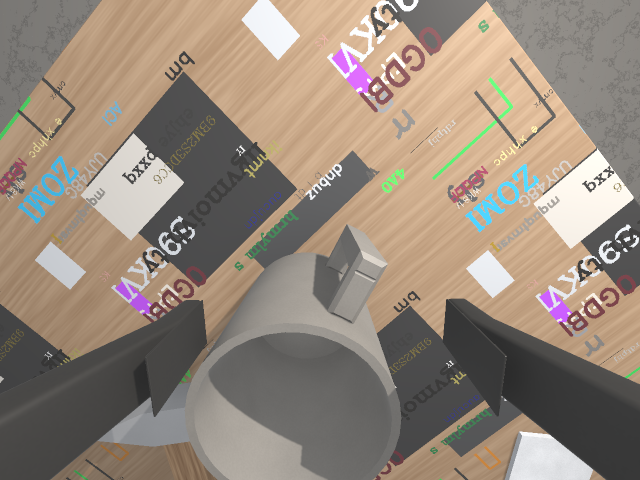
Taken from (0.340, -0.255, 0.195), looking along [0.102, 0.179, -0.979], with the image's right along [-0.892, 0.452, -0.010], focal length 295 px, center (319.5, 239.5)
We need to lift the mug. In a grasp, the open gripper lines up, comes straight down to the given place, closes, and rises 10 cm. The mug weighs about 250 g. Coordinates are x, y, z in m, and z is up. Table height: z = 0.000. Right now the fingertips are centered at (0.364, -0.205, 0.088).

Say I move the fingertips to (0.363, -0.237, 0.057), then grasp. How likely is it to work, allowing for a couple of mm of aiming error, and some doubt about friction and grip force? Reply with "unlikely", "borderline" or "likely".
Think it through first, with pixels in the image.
Open fingertips: (197, 234) and (394, 232)
Their height above the table: 0.057 m
Way in: clear.
The fingers overlap it by 0.031 m from their tips.
Width at the pads: 0.013 m
Once gripped, the pads press on it head-on.
Weight: about 250 g
Center of mass: (307, 332), 0.060 m horizontally from the middle of where it's gripped
The pads can hold that.
Answer: likely
